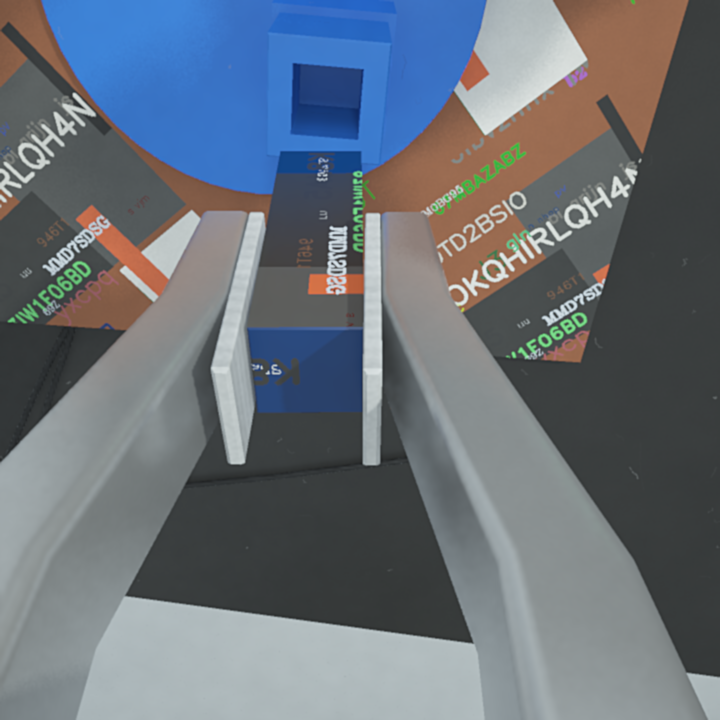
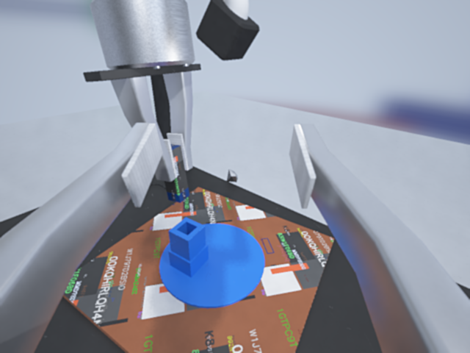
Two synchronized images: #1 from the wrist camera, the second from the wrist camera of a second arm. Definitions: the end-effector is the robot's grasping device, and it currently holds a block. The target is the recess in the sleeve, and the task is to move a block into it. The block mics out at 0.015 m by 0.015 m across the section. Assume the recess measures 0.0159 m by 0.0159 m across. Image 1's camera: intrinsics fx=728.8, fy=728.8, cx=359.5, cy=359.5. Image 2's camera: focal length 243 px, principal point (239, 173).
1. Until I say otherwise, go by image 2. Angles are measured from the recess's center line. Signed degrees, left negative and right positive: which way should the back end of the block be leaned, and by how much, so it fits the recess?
+5.0°

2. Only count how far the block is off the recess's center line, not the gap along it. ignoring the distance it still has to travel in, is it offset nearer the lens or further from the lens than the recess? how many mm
further from the lens, 4 mm

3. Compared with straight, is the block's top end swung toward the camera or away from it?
The top end is swung away from the camera.

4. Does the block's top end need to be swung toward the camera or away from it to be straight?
The top end needs to be swung toward the camera.

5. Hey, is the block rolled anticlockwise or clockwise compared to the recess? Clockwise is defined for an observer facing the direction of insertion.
anticlockwise

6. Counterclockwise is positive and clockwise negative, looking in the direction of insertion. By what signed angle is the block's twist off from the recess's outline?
+4.7°

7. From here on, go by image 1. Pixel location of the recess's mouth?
(326, 102)

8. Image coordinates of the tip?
(322, 187)

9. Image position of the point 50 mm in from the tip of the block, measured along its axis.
(309, 351)

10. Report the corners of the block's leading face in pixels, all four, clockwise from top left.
(280, 150), (361, 150), (361, 222), (285, 222)

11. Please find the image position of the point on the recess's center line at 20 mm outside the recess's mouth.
(322, 127)

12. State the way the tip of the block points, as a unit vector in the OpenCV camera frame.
[0.00, -0.64, 0.77]

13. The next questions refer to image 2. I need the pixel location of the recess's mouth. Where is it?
(187, 228)

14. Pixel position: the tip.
(179, 197)

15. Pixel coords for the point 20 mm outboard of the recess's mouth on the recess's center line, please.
(185, 213)

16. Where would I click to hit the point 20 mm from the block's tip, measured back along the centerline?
(175, 180)

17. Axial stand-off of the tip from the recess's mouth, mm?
38 mm

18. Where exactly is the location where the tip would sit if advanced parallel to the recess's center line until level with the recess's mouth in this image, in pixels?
(181, 226)

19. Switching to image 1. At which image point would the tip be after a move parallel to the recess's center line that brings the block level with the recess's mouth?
(329, 130)

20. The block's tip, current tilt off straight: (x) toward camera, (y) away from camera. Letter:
x

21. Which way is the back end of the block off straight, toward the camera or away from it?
Away from the camera, by 6.0°.
